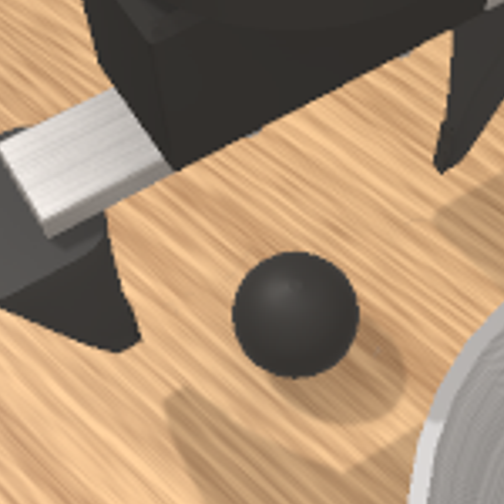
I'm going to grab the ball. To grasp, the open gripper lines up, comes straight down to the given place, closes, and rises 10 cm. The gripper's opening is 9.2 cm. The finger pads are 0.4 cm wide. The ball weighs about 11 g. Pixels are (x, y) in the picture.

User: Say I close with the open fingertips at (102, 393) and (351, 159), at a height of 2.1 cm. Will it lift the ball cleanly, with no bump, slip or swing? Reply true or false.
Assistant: false
